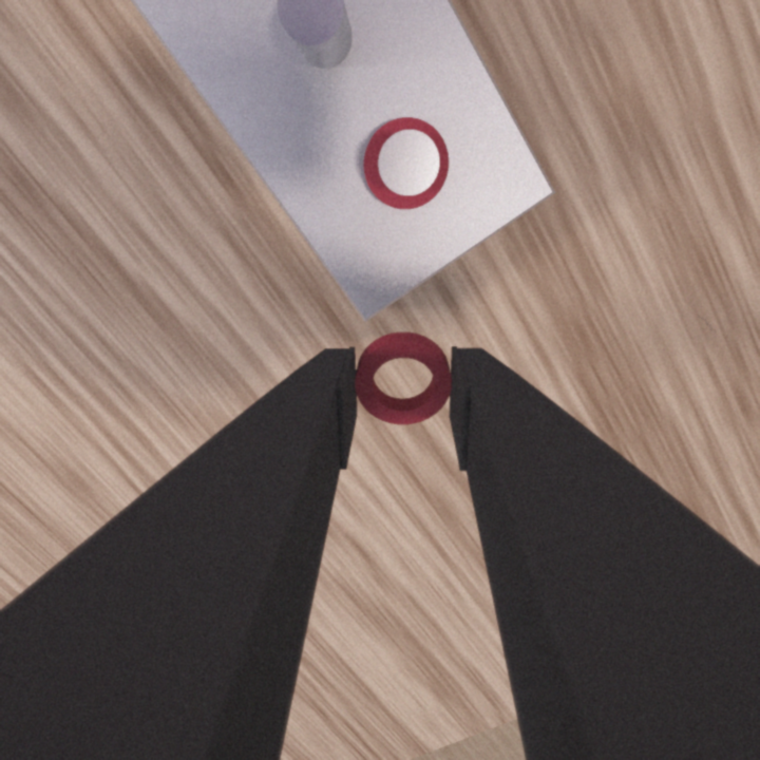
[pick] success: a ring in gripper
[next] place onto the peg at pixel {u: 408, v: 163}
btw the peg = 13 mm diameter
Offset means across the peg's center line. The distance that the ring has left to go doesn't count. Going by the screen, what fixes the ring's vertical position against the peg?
Bring it higher

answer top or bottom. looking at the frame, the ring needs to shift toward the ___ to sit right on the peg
top

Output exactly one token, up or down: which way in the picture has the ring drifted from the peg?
down

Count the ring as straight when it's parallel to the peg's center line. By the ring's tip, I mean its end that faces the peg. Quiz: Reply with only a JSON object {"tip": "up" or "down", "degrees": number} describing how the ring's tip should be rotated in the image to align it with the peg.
{"tip": "down", "degrees": 8}
